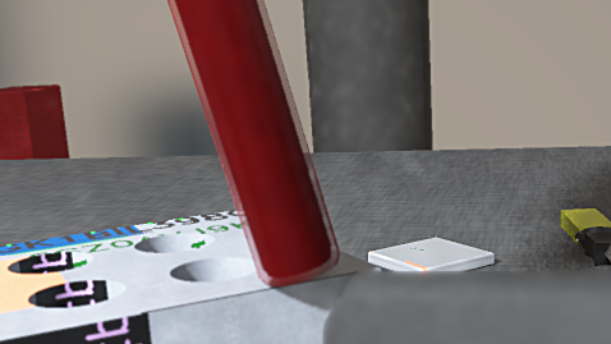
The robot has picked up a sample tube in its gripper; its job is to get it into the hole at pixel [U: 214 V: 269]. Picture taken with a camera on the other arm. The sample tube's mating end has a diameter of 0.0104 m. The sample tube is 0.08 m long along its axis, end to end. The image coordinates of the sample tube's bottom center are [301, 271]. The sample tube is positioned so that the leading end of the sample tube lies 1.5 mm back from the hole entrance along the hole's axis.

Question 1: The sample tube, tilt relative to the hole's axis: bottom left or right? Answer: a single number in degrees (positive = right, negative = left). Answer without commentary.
13
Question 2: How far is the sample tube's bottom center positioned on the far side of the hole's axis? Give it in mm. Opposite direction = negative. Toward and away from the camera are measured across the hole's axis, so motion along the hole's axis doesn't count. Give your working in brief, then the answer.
Bottom at [301, 271], hole at [214, 269]
Gap along the axis ≈ 1.5 mm
Pushed straight in, it lands at [302, 283]
Its miss has a component of 20.9 px closer to the camera
Scale that way ≈ 2.11 px/mm
Offset = 20.9 / 2.11 = 9.9 mm
Answer: -9.9
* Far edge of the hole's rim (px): [215, 257]
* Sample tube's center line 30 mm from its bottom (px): [224, 29]
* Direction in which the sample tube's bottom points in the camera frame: [0.29, 0.92, 0.27]
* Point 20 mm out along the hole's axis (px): [200, 116]
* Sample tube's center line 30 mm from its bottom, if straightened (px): [284, 18]
